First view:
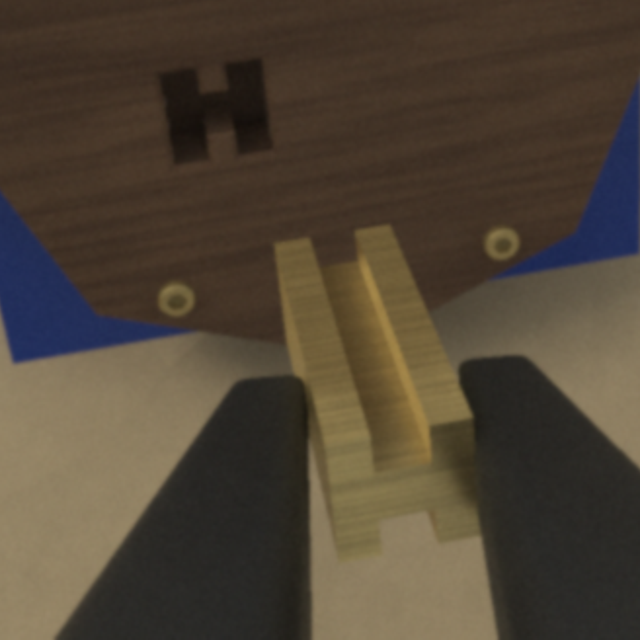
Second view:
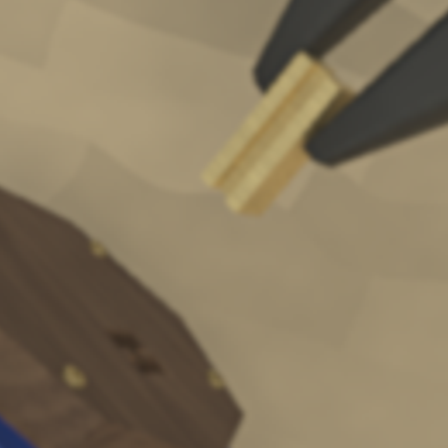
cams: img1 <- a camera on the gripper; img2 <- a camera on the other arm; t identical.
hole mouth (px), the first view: [217, 114]
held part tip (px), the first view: [337, 284]
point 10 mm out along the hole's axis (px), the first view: [224, 149]
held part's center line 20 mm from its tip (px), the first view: [373, 395]
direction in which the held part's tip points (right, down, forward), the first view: [-0.17, -0.38, 0.91]
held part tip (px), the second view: [230, 196]
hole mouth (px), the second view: [137, 351]
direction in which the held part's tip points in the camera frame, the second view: [-0.59, 0.70, 0.41]
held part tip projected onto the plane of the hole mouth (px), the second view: [119, 324]
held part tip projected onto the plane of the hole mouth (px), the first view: [289, 125]
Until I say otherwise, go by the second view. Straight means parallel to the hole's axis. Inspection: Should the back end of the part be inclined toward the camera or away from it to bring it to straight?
The back end should be inclined 2° away from the camera.
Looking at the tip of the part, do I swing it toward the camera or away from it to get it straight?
Toward
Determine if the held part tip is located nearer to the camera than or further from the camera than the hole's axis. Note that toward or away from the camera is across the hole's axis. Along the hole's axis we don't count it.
further
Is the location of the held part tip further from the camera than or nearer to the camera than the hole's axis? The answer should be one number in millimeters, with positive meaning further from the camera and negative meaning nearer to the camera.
6.3
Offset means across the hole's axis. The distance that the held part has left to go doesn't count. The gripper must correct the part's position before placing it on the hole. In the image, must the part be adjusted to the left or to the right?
To the right
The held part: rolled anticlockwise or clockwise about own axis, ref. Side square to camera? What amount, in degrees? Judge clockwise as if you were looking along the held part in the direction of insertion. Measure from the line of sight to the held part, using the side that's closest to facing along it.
Hard to tell from this view: probably between 46° clockwise and 17° clockwise. A closer look or another angle would help.
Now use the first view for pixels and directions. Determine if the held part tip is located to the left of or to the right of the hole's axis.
right
